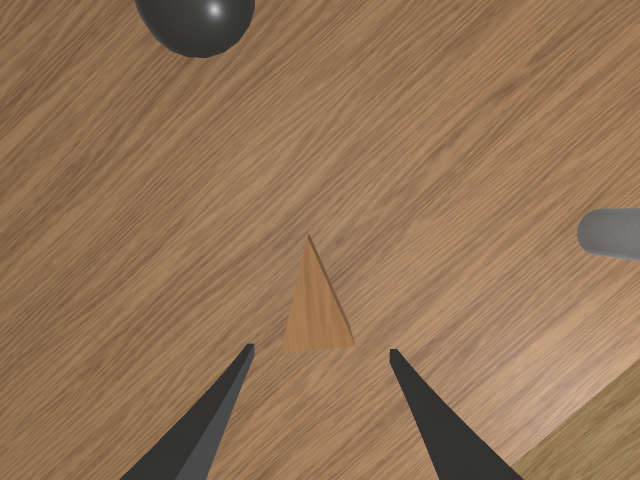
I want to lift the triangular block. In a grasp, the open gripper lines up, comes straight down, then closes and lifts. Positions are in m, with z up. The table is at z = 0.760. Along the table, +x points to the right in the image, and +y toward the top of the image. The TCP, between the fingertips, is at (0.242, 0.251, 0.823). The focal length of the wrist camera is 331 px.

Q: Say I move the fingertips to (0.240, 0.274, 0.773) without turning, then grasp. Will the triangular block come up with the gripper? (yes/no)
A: yes

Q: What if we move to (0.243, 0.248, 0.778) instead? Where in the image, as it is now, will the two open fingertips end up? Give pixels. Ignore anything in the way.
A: (271, 321) and (374, 325)

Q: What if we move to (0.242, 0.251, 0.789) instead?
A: (266, 323) and (375, 327)

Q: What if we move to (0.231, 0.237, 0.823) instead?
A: (230, 378) and (364, 383)

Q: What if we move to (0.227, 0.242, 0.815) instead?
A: (225, 361) and (353, 366)

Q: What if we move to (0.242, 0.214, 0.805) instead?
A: (262, 404) and (380, 408)

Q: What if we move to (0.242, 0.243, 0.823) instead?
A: (254, 365) and (389, 370)

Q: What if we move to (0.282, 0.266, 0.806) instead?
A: (343, 303) and (464, 308)
